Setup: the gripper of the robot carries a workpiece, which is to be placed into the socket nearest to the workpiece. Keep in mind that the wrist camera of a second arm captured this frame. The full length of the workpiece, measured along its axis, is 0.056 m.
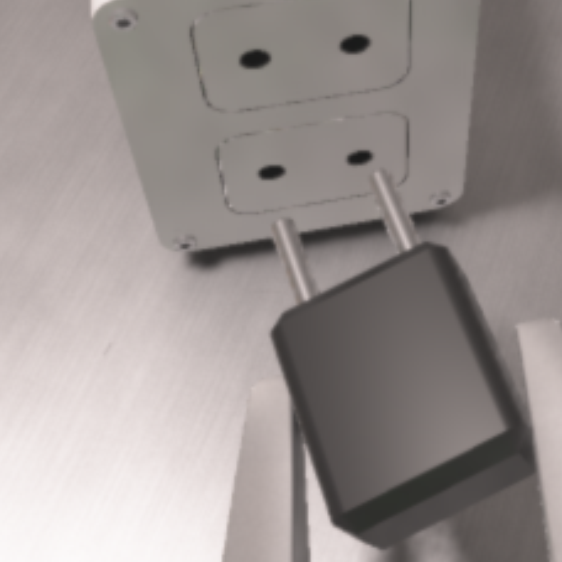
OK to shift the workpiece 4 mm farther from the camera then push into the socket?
No. That move goes the wrong way. Swing the workpiece's tail end 9.7 deg left, pivoting on its tip. Roll it 17.1 deg clockwise, as seen from its tail end. Shift the workpiece 4 mm closer to the camera. Then slide it straight in.
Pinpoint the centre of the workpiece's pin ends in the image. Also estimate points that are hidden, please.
(329, 199)
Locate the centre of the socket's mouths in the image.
(305, 52)
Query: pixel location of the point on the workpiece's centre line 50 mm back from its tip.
(434, 467)
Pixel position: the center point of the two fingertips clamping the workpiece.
(406, 353)
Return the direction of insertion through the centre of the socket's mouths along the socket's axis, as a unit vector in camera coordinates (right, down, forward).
[-0.21, -0.76, 0.61]
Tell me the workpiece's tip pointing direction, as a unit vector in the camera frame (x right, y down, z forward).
[-0.37, -0.72, 0.58]
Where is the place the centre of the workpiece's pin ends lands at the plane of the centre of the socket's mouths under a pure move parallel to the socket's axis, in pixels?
(306, 65)
